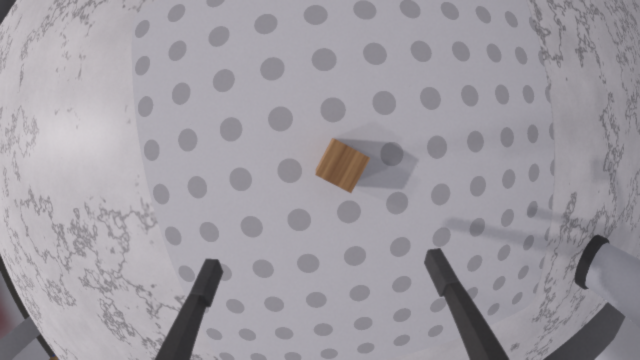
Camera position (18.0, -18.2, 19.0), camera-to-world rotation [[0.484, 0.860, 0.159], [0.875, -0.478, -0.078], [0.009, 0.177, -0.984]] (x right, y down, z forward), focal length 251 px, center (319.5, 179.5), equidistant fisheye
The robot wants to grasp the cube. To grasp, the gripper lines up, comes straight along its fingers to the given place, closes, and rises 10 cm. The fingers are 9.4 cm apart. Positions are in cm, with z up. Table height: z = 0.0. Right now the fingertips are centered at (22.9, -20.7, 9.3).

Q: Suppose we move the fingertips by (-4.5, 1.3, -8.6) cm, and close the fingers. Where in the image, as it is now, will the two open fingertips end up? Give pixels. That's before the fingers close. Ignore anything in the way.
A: (243, 152) and (369, 146)

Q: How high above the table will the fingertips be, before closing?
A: 0.7 cm

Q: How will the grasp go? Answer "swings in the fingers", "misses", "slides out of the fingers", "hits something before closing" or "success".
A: success
